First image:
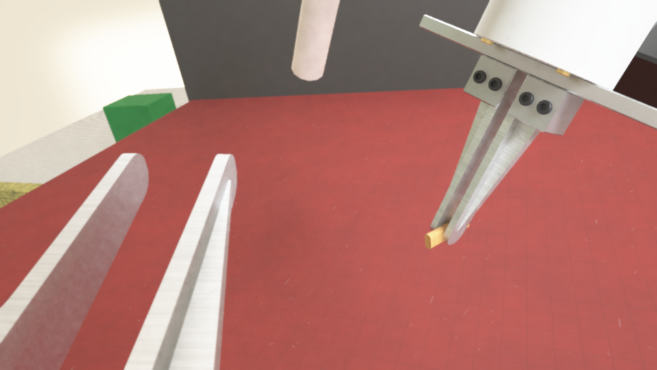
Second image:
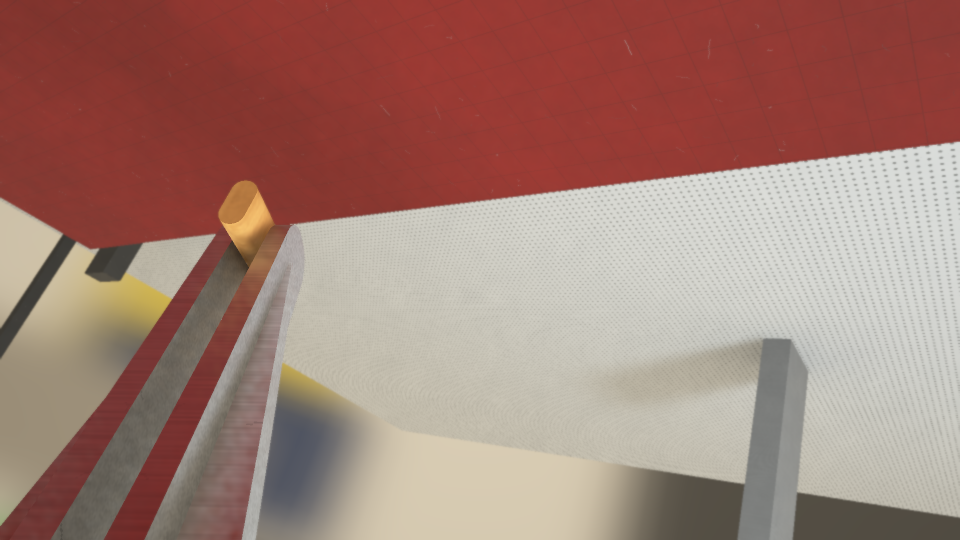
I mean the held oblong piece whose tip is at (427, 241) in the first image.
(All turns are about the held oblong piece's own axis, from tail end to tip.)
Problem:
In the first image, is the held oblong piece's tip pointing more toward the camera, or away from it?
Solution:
Toward
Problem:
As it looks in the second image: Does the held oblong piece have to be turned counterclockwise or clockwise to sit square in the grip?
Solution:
Counterclockwise
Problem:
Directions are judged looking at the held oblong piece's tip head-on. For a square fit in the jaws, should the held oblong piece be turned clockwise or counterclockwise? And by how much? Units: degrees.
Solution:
16 degrees clockwise
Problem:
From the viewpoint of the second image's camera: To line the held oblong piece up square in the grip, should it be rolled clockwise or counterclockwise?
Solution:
Counterclockwise
